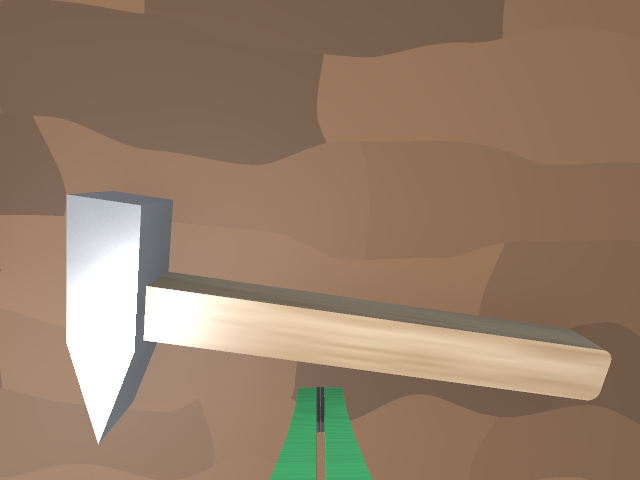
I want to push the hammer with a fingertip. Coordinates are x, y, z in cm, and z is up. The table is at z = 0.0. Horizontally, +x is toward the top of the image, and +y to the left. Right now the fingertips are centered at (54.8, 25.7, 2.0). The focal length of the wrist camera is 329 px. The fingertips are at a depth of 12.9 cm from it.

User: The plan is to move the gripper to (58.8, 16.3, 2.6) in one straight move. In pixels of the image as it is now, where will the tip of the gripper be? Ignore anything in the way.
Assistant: (588, 301)

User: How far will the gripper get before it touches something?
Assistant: All the way

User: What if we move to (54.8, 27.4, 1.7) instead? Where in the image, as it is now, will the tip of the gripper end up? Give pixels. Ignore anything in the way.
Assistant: (279, 386)

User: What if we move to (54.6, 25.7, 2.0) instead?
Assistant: (320, 395)
